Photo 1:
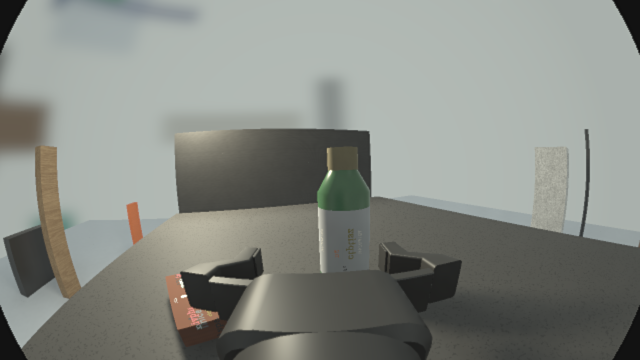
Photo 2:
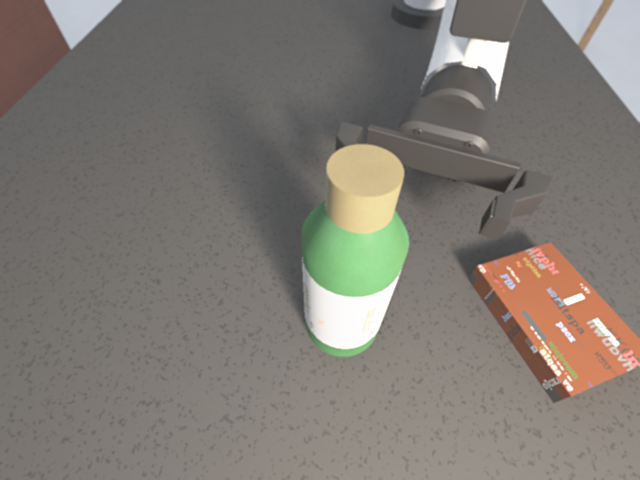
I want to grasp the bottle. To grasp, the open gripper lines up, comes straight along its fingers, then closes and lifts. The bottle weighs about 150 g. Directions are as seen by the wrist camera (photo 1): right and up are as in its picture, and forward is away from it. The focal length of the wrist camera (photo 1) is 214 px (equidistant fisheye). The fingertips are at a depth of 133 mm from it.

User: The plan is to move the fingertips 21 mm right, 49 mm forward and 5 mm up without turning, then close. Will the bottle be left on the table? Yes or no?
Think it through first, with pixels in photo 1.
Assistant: Open fingertips: (299, 235) and (386, 230)
Their height above the table: 58 mm
Way in: clear.
The fingers overlap it by 8 mm from their tips.
They meet a corner or a slope.
That's too steep for friction to hold.
Answer: Yes

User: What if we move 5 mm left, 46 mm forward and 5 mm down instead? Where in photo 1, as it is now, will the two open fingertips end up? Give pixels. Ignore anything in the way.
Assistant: (270, 246) and (359, 243)

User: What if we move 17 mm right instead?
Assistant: (286, 261) and (401, 253)

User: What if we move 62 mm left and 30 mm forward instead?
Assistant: (204, 241) and (291, 243)

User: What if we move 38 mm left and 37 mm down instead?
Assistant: (219, 298) and (321, 303)
